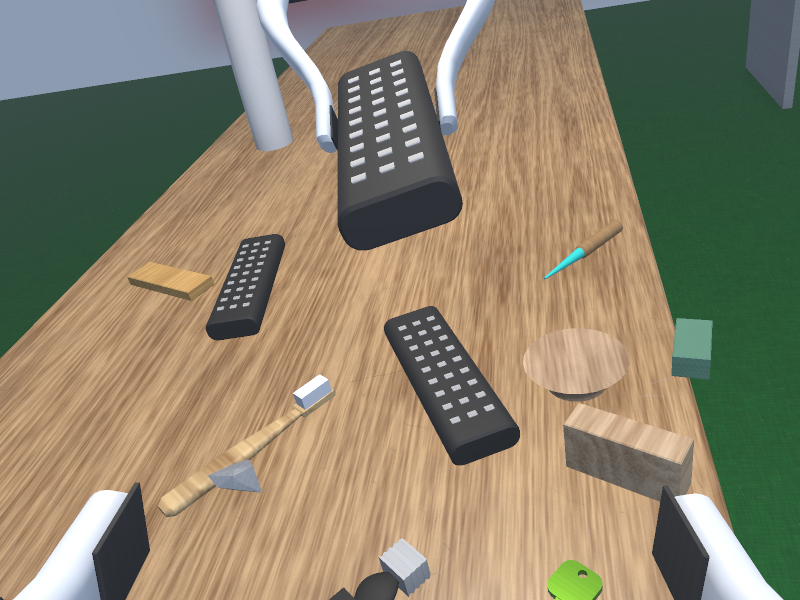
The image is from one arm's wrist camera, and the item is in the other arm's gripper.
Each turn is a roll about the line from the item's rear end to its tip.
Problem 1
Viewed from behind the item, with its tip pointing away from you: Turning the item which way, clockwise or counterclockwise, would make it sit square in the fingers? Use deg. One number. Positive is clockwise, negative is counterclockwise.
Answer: -9.4

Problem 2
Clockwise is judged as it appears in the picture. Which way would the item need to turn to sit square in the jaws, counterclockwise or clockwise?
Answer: Clockwise
